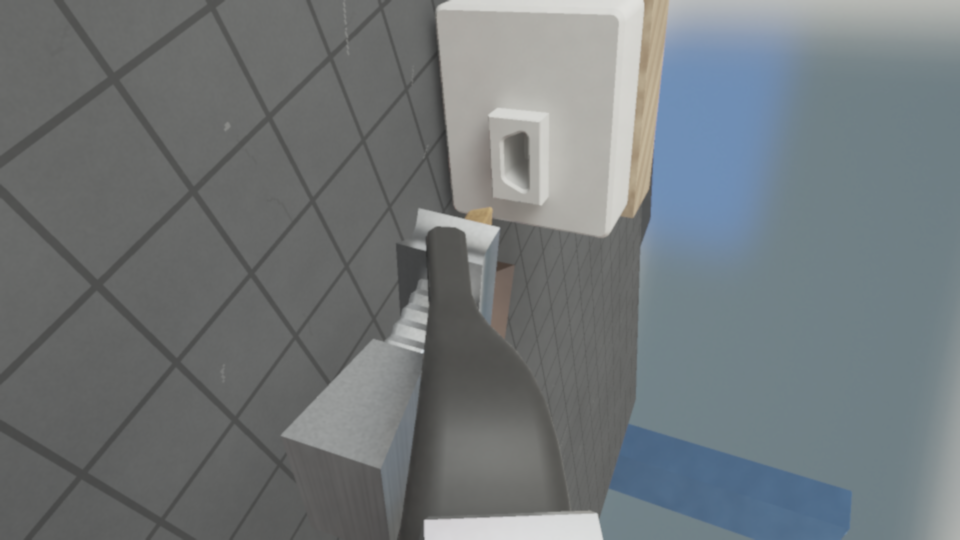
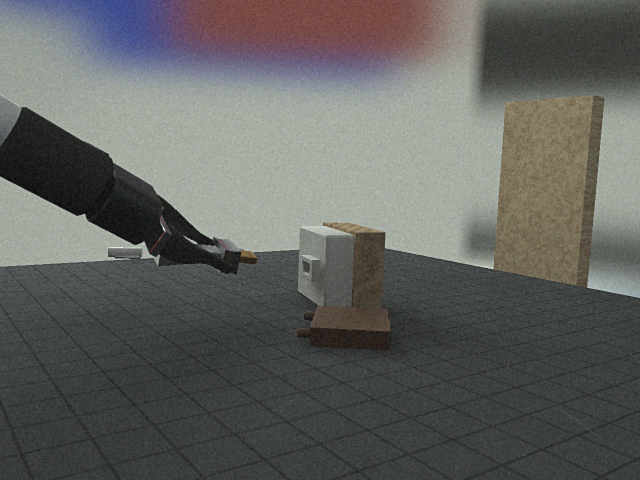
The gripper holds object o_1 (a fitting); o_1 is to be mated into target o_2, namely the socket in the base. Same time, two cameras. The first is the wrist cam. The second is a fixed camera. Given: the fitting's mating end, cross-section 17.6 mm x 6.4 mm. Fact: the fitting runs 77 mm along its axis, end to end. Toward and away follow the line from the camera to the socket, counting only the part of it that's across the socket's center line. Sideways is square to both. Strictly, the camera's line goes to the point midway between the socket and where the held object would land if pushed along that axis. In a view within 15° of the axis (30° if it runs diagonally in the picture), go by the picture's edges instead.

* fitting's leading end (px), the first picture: (479, 230)
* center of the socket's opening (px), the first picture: (514, 161)
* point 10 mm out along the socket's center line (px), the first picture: (502, 174)
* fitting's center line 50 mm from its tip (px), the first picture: (404, 377)
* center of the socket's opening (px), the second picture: (306, 268)
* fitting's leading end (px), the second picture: (253, 258)
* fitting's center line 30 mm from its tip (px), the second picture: (217, 254)
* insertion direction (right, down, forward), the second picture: [0.94, 0.00, 0.33]
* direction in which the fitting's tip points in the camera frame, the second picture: [0.88, 0.11, 0.46]
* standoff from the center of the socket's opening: 43.9 mm
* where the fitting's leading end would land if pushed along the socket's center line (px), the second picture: (306, 257)
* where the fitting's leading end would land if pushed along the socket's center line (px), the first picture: (540, 165)
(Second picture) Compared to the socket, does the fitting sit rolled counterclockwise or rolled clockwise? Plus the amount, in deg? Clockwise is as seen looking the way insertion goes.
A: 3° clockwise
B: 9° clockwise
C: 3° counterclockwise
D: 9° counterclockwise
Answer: B
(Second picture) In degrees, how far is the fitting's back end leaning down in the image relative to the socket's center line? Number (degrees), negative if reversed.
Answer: -6
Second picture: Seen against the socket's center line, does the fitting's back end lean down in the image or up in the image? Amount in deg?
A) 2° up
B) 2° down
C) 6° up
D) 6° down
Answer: C
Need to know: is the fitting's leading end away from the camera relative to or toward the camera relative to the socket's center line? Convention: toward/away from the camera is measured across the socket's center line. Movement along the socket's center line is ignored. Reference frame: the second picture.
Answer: toward
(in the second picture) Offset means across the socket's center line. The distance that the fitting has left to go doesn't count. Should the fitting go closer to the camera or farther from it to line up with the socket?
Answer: Farther
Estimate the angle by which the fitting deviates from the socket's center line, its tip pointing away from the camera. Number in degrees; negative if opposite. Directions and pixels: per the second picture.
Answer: 9
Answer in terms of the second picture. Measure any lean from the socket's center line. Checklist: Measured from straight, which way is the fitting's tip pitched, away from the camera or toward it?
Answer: The tip is pitched 9° away from the camera.
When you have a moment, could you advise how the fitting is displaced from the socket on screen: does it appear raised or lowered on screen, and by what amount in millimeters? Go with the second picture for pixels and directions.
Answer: Raised, 8.6 mm
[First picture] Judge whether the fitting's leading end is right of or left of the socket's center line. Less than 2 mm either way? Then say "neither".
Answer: right
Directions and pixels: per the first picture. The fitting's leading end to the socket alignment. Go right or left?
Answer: left
